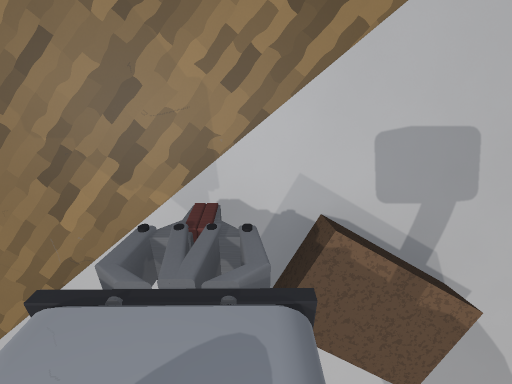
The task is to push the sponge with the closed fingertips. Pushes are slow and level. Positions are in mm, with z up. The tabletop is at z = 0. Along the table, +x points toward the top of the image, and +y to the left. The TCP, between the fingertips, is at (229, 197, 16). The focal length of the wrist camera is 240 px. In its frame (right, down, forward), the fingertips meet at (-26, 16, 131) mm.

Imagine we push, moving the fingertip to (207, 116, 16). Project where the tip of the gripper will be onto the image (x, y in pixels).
(352, 257)

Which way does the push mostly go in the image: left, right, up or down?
right

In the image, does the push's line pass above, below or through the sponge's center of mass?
Above it

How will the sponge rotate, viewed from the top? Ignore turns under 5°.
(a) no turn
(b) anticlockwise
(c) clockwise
c

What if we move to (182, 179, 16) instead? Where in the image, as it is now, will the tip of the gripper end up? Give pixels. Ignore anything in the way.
(242, 297)

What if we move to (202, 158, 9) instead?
(276, 260)

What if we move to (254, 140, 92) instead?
(402, 230)

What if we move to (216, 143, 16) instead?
(305, 242)
